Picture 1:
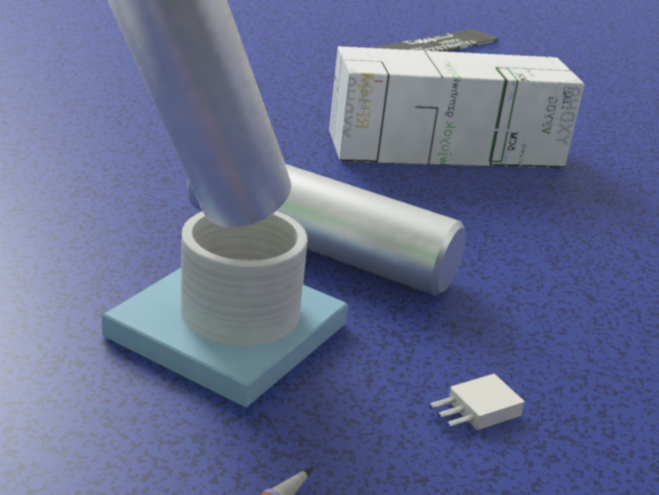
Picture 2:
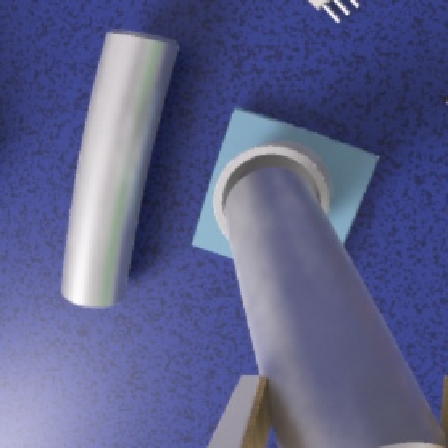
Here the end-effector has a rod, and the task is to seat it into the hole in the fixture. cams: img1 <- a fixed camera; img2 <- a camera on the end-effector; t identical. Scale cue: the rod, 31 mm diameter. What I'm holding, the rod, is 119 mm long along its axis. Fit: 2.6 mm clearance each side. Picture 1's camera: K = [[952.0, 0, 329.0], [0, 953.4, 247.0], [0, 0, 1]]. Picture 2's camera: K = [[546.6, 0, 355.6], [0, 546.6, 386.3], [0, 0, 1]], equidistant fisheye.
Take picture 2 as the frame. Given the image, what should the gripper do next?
Tilt the rod's back end 17 degrees to the left and 17 degrees toward the top of the picture, pivoting on its tip. Then push it straight in.
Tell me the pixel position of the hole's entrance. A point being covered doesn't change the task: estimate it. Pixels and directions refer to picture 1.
x=245, y=233
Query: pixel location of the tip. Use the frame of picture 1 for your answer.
x=248, y=199
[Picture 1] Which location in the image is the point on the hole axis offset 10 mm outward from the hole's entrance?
x=246, y=207
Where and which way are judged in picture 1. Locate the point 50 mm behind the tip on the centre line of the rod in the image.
x=198, y=74
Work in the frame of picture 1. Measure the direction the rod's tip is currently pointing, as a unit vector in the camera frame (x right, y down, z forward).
[0.24, 0.71, 0.66]
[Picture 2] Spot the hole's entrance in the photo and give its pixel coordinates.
x=270, y=203
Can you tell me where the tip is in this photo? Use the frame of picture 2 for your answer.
x=269, y=207
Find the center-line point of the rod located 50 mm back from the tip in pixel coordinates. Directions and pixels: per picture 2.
x=300, y=288
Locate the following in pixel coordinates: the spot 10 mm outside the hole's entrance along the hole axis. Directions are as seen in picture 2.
x=266, y=207
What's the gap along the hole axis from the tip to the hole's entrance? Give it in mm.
14.1 mm
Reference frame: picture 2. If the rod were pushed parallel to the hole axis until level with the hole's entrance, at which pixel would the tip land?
x=275, y=200
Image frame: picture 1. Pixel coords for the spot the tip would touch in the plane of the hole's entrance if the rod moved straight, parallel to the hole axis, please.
x=246, y=236
